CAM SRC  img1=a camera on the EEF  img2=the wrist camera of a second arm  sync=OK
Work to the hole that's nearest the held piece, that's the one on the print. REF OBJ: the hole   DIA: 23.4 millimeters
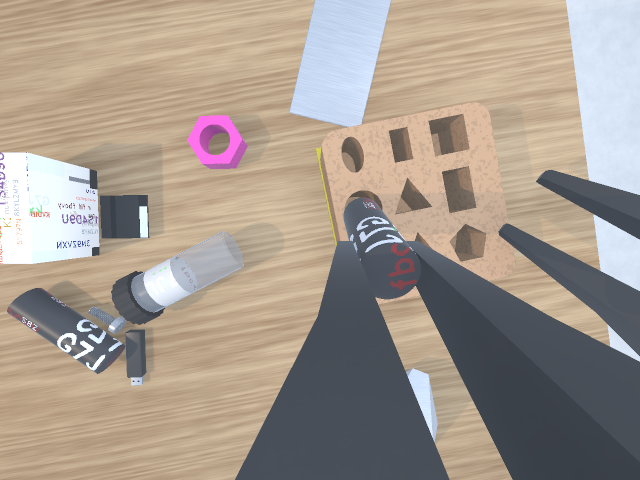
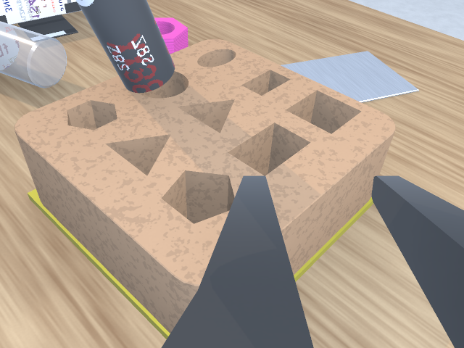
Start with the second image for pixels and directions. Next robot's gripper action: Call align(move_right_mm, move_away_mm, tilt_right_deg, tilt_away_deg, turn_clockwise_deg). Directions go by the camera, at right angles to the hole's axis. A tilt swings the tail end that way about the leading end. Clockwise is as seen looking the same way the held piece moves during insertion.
align(4.5, 0.2, 18, 7, 0)
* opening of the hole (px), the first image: [363, 209]
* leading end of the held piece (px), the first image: [362, 216]
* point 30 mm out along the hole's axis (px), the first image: [374, 205]
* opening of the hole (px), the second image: [160, 83]
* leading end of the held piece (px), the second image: [149, 74]
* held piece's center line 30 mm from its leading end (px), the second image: [117, 9]
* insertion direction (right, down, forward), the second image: [-0.04, 0.74, 0.67]
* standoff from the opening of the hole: 5 mm
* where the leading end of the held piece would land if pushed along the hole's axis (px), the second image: [150, 84]
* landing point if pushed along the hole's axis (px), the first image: [360, 216]
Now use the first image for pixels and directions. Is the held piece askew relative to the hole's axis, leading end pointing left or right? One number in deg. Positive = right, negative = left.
1
